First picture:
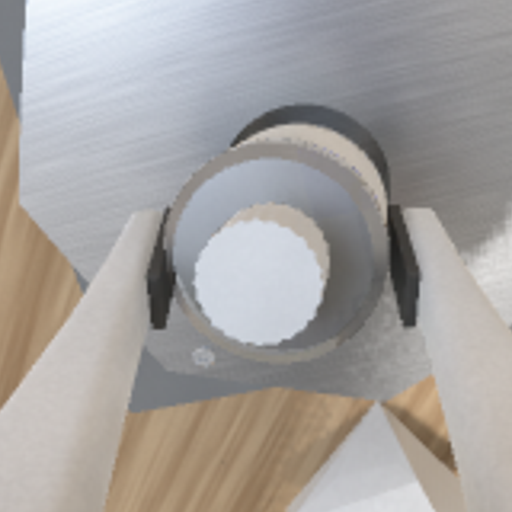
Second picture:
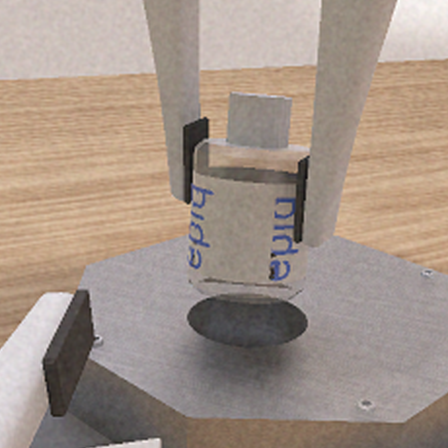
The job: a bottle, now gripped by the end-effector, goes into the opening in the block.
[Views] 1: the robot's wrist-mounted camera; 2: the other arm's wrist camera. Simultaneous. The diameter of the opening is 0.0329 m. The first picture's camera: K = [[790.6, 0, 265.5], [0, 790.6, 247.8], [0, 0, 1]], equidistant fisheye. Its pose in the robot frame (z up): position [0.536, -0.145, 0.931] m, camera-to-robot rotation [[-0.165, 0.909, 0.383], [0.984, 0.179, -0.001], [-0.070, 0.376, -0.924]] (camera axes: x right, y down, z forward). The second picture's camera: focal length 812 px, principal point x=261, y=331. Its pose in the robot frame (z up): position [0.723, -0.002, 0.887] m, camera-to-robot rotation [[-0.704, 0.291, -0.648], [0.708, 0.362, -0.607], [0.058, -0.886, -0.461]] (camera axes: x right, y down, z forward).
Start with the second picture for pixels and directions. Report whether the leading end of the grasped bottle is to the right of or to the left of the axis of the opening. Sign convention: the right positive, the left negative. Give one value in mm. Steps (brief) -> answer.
Leading end at x=245, y=289, opening at x=247, y=318
Gap along the axis ≈ 8.9 mm
Pushed straight in, it lands at x=243, y=319
Its miss has a component of 3.9 px to the left
Scale that way ≈ 3.68 px/mm
Offset = 3.9 / 3.68 = 1.1 mm
So: -1.1
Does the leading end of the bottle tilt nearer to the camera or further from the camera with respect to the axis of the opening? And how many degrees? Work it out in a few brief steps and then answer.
Leading end at x=245, y=289
30 mm back along its center line: x=254, y=175
If it were straight, that would be at x=251, y=179
The difference has a component of 5.9 px further from the camera
At about 1.16 px/mm, that's 5.9 / 1.16 = 5.1 mm
Its tail end leans asin(5.1 / 30) = 10° that way, so its leading end points nearer to the camera
So: 10° nearer
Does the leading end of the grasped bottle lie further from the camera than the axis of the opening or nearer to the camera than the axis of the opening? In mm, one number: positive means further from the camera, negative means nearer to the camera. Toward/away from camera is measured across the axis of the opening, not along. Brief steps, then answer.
The second picture: leading end at x=245, y=289, opening at x=247, y=318
The first picture: leading end at x=300, y=209, opening at x=304, y=188
Let g be the gap along the axis, d the offset away from the second picture's camera, and s the offset to the right in the second picture
s ≈ -1.1 mm
In the second picture it looks 7.7 mm out along the axis: 0.89 g + 0.45 d = 7.7
In the first picture it looks 3.8 mm out along the axis: 0.31 g - 0.75 d - 0.59 s = 3.8
Solving: g = 8.9 mm, d = -0.5 mm
So: -0.5
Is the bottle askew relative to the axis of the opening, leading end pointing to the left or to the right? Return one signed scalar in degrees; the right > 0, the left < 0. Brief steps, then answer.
Leading end at x=245, y=289
30 mm back along its center line: x=254, y=175
If it were straight, that would be at x=251, y=179
The difference has a component of 2.9 px to the right
At about 3.97 px/mm, that's 2.9 / 3.97 = 0.7 mm
Its tail end leans asin(0.7 / 30) = 1° that way, so its leading end points to the left
So: -1
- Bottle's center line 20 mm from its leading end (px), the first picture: x=287, y=232
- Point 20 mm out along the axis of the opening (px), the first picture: x=302, y=225
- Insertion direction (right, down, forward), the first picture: [0.07, -0.38, 0.92]
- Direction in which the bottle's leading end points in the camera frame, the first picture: [0.15, -0.23, 0.96]
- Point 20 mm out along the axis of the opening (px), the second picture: x=251, y=249
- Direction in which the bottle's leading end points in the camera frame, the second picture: [-0.08, 0.95, 0.30]
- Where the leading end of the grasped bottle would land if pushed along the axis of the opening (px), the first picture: x=301, y=193
